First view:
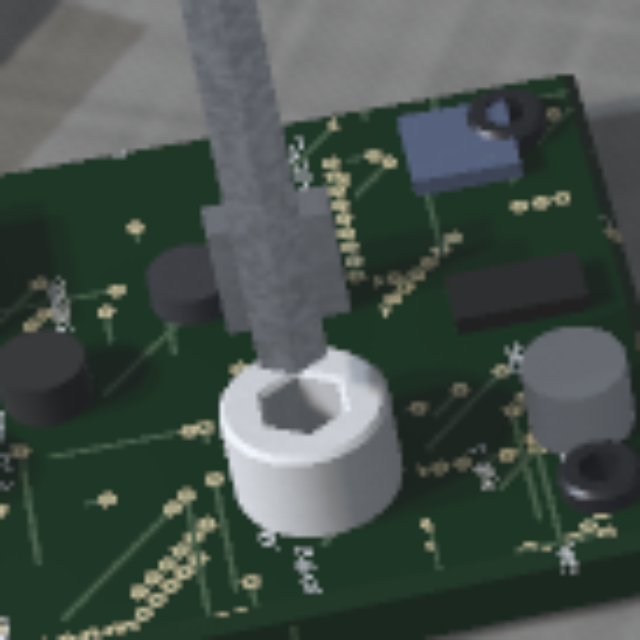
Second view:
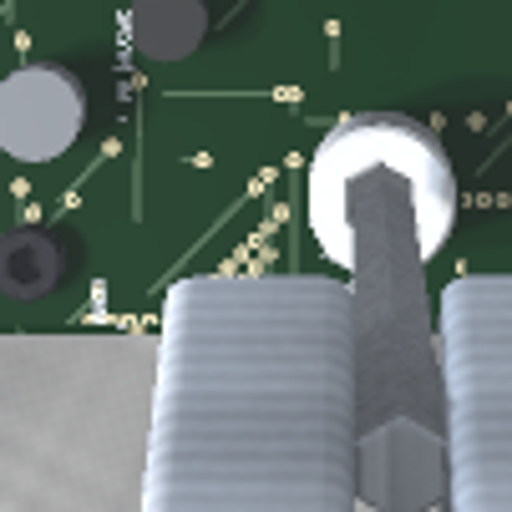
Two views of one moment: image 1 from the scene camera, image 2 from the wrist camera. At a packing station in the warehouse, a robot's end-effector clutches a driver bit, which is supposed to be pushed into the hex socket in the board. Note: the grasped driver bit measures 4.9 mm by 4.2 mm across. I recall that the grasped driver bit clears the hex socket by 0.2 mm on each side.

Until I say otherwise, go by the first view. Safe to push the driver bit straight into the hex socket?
Yes. It's lined up and straight, so push it straight in.
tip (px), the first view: [291, 351]
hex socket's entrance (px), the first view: [303, 401]
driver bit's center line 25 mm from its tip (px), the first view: [227, 44]
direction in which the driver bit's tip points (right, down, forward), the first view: [-0.03, 0.67, 0.74]
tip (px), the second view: [382, 213]
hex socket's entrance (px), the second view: [382, 201]
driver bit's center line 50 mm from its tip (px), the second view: [397, 416]
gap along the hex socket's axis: 4 mm
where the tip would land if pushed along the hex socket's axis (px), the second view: [381, 201]
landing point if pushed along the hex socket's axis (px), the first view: [302, 401]
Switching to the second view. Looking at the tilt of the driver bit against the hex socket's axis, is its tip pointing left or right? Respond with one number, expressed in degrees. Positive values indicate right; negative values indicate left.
0
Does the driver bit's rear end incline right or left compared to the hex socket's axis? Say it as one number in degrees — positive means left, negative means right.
0
